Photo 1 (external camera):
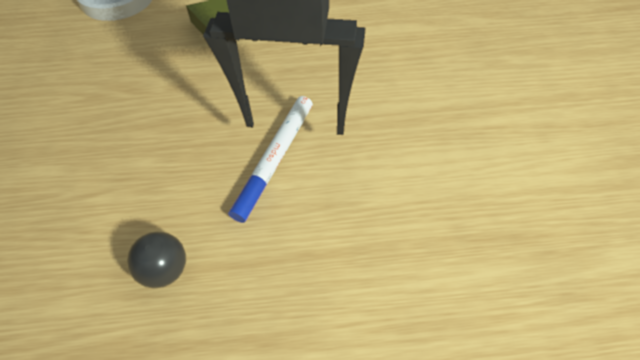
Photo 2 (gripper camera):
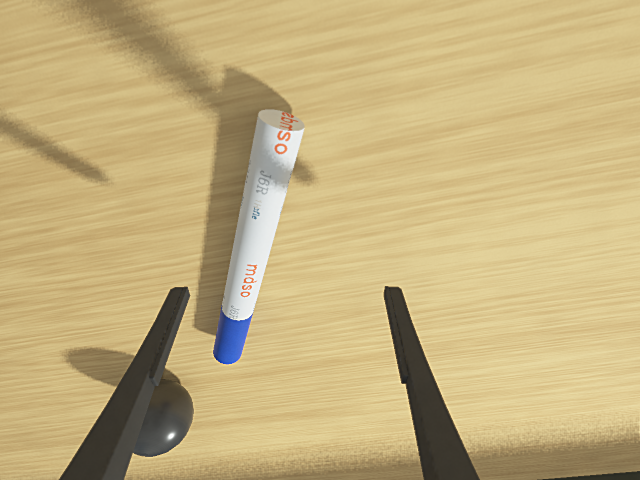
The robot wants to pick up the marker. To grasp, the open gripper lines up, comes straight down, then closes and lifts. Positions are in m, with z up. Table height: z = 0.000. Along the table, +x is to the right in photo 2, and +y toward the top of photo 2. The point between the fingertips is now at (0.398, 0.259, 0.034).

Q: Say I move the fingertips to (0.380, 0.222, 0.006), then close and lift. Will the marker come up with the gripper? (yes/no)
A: yes

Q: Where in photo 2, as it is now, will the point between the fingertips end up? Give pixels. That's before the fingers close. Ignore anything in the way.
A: (258, 300)

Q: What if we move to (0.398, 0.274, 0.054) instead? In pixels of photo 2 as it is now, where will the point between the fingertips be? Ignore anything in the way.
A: (280, 305)

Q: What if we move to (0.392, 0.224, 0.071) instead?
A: (269, 434)

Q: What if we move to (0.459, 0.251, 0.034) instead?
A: (442, 302)

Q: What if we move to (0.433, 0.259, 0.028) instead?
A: (376, 278)

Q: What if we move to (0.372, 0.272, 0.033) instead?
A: (213, 264)

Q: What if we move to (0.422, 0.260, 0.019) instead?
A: (347, 261)

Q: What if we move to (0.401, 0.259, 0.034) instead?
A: (295, 290)
